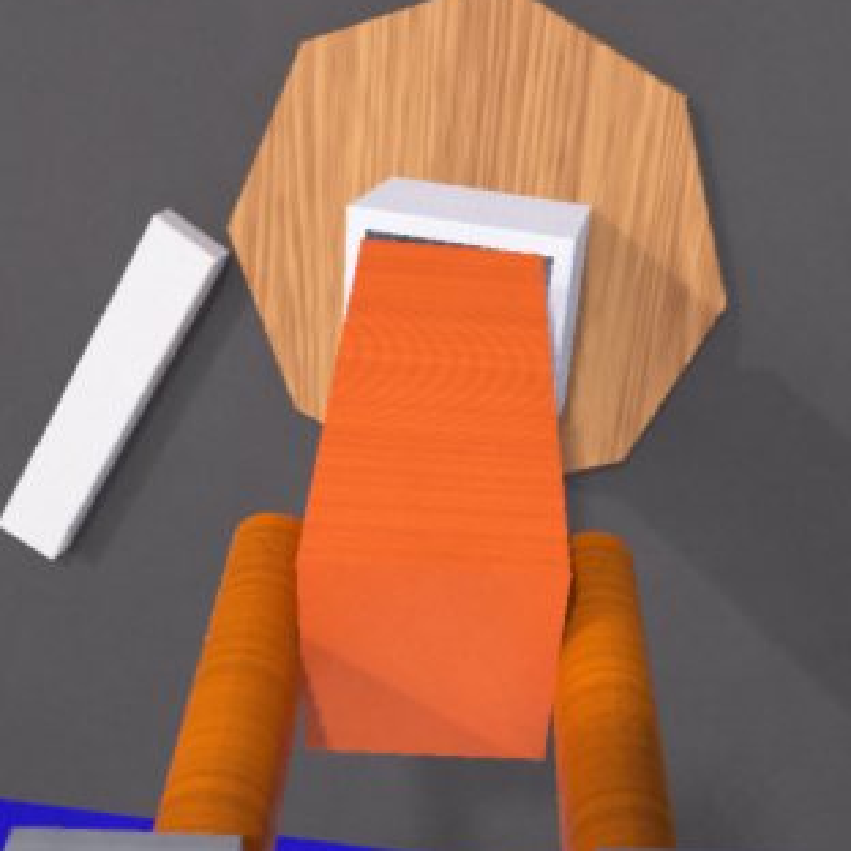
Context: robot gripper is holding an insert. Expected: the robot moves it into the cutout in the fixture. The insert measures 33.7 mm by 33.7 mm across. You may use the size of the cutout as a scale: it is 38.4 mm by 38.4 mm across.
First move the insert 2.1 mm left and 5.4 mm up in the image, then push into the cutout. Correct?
No. That move goes the wrong way. Tilt the insert's rear end 9° left and 12° up in the image, pivoting on its tip. Shift the insert 2.1 mm left and 5.4 mm down in the image. Then push it straight in.
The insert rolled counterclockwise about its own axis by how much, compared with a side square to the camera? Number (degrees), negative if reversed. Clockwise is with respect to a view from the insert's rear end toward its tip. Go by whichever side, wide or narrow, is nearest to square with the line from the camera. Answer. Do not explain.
0
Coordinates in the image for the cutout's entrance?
(451, 336)
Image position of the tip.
(447, 329)
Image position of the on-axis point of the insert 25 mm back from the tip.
(444, 394)
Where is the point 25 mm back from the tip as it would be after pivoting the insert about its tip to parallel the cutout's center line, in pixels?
(420, 367)
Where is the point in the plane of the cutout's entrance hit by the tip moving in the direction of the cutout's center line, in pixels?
(460, 311)
